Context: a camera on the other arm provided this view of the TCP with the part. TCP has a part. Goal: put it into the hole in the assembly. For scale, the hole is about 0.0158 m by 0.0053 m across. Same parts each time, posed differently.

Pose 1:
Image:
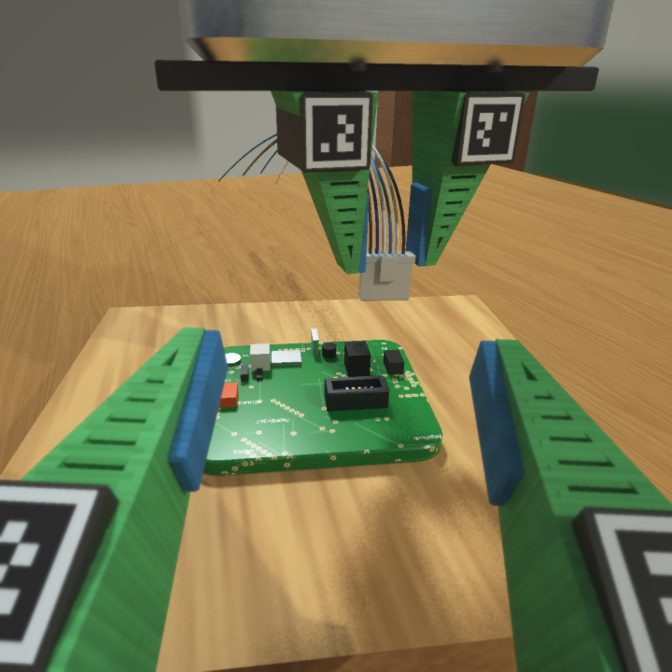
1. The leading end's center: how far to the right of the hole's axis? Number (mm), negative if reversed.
7.1
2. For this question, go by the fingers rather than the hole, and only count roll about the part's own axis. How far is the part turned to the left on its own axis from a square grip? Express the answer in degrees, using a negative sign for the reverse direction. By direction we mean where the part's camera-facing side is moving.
12
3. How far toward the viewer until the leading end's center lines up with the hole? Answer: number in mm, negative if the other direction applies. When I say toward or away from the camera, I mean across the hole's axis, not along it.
8.7
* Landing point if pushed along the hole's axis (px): x=378, y=370
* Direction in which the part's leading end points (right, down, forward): [-0.03, 0.91, 0.42]

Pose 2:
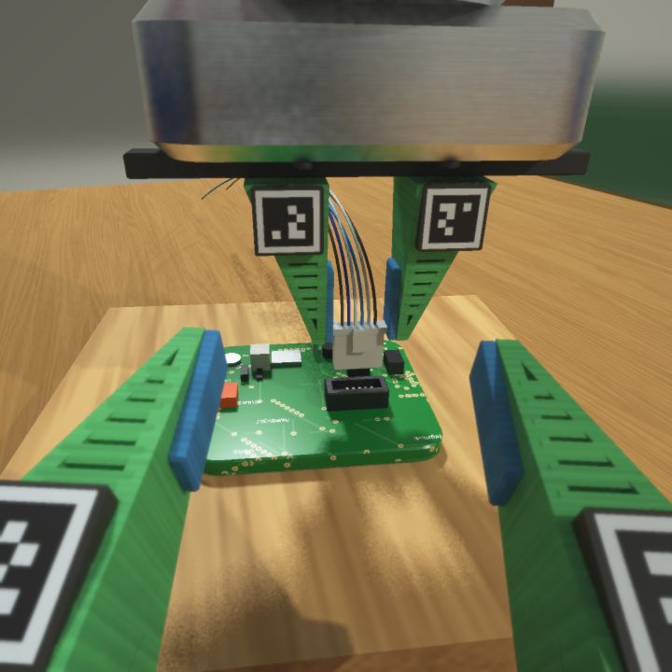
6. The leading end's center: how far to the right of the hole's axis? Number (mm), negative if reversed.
0.0
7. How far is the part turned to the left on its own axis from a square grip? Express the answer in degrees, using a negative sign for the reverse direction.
0
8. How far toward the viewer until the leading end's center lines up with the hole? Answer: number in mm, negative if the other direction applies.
0.0
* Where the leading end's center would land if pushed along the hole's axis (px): x=356, y=384
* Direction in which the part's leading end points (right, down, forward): [-0.01, 0.88, 0.47]

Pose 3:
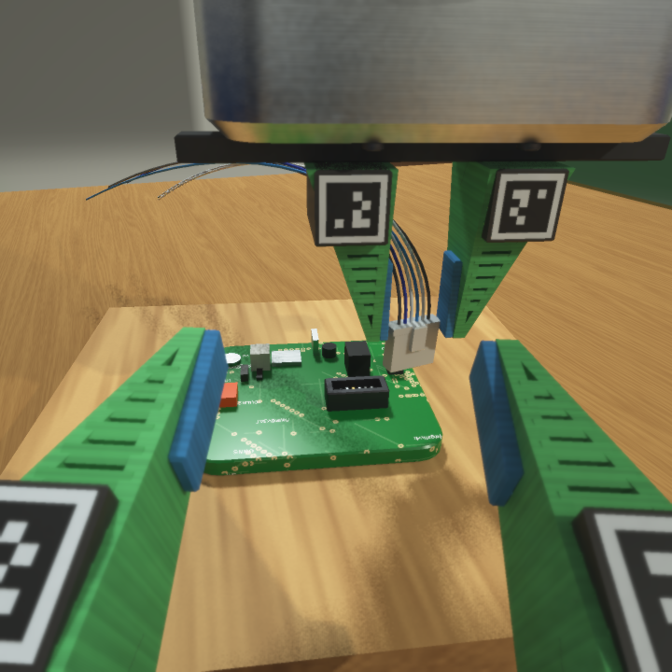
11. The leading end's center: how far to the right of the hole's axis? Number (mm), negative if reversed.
15.4
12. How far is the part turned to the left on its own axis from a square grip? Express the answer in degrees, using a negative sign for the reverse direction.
-20
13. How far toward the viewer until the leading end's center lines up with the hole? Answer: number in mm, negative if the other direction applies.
-6.0
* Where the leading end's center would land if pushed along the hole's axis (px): x=404, y=398
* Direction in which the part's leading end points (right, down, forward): [-0.05, 0.88, 0.47]

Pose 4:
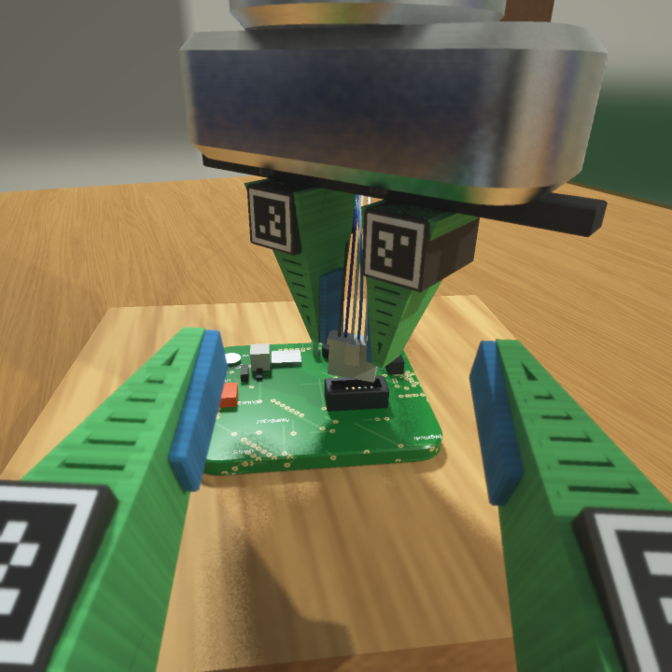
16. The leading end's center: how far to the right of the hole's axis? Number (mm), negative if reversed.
-1.6
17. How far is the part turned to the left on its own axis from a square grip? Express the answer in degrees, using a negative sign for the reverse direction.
-26
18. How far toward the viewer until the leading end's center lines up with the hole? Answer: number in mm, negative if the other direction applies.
1.2
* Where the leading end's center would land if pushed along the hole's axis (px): x=351, y=381
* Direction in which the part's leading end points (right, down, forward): [-0.05, 0.81, 0.59]

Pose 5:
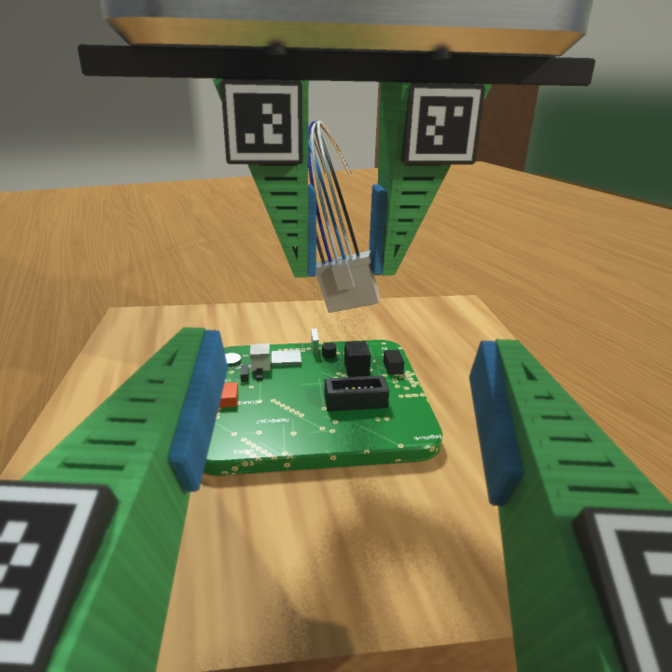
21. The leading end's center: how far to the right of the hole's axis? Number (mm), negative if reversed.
-1.5
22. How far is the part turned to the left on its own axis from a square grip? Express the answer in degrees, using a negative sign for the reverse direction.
17
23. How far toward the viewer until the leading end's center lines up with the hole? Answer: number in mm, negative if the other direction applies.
-3.2
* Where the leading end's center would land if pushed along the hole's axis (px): x=351, y=389
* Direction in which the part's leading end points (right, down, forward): [0.28, 0.86, 0.43]

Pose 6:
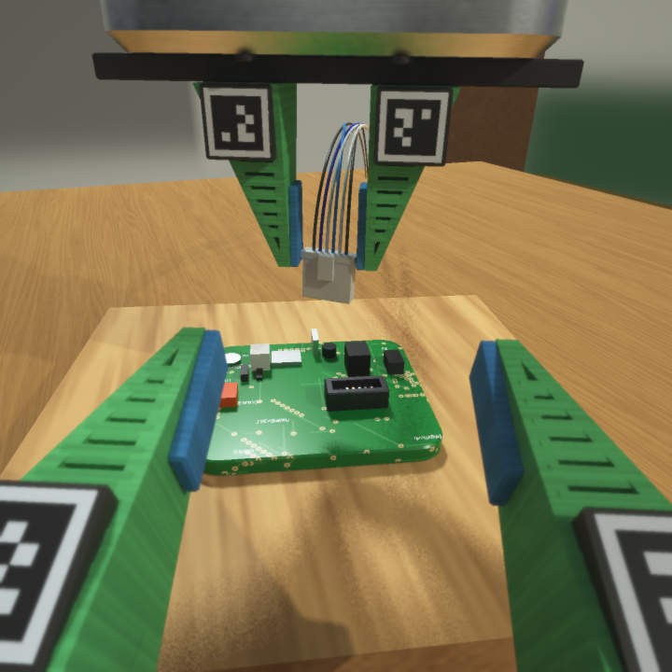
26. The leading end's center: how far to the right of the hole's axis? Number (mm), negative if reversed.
-9.5
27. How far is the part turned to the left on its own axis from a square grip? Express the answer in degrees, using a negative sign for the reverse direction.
13
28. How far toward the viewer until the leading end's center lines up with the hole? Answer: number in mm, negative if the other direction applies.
4.2
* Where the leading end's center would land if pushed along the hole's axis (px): x=327, y=376
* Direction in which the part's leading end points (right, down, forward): [-0.04, 0.91, 0.42]

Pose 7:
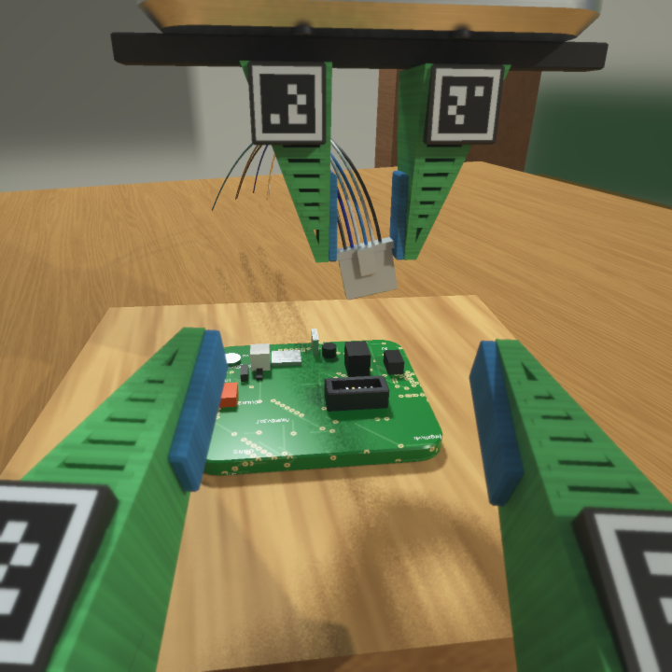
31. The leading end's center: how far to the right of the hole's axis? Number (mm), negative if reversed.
3.3
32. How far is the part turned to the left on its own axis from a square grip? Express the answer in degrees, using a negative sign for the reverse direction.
0
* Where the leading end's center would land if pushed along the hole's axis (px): x=366, y=384
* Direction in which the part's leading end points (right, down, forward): [0.19, 0.89, 0.41]

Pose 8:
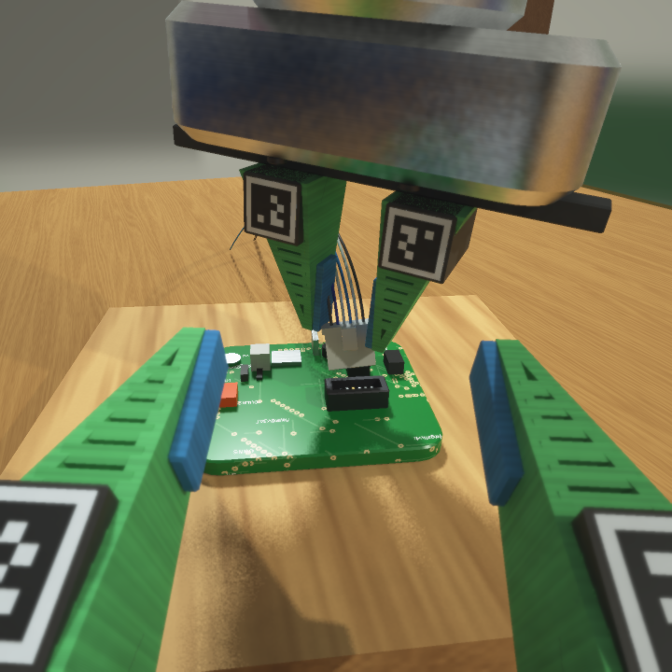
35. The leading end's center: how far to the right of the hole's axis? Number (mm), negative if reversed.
-1.7
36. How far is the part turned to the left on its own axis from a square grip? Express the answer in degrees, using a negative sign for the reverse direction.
-27
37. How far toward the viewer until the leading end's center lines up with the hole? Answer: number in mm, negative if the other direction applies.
2.3
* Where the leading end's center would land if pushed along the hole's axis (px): x=351, y=379
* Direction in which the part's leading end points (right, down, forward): [0.10, 0.93, 0.36]
